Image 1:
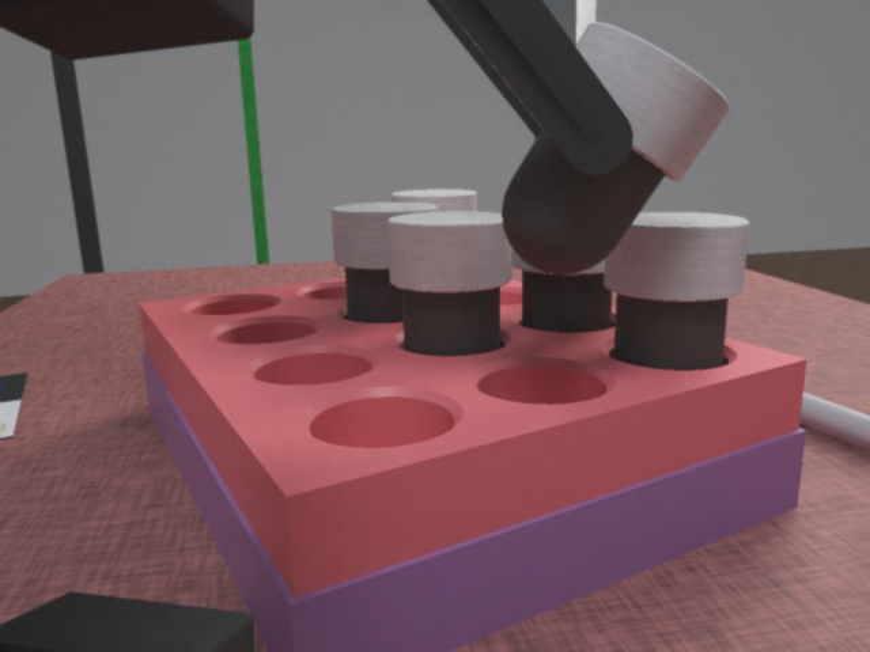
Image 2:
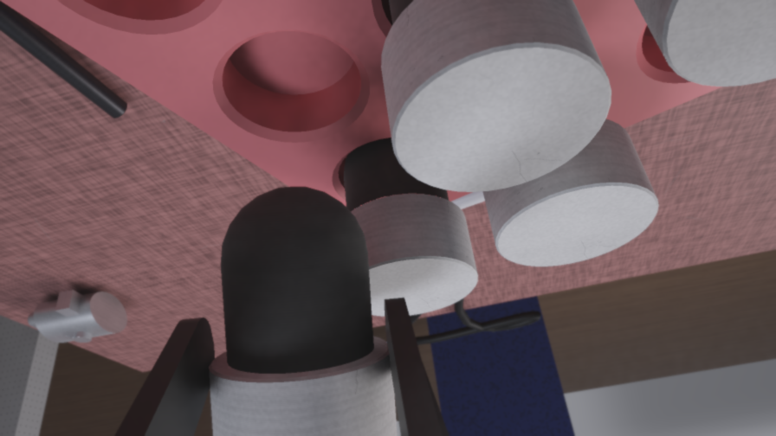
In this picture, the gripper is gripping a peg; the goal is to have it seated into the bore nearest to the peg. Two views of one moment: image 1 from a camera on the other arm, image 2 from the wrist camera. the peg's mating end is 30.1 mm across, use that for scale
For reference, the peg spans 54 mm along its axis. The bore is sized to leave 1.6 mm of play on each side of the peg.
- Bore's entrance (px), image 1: [541, 378]
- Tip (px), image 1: [530, 263]
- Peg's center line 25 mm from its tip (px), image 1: [587, 175]
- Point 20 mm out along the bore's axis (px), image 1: [542, 303]
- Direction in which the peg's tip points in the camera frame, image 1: [-0.51, 0.82, 0.28]
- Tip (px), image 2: [291, 187]
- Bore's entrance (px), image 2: [293, 92]
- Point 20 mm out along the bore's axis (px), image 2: [294, 157]
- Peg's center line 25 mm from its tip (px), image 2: [299, 307]
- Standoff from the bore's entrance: 30 mm
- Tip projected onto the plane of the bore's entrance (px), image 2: [289, 83]
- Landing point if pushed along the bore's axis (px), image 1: [529, 379]
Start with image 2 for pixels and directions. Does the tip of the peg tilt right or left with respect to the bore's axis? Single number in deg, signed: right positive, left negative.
-3
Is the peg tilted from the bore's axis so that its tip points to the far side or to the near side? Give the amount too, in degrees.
32° to the near side
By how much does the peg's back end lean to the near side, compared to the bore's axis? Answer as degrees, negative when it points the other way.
-32
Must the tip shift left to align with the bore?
No
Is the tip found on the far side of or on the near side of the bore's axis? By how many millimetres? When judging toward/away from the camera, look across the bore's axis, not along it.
3 mm to the near side
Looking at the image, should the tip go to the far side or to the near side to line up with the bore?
Far side
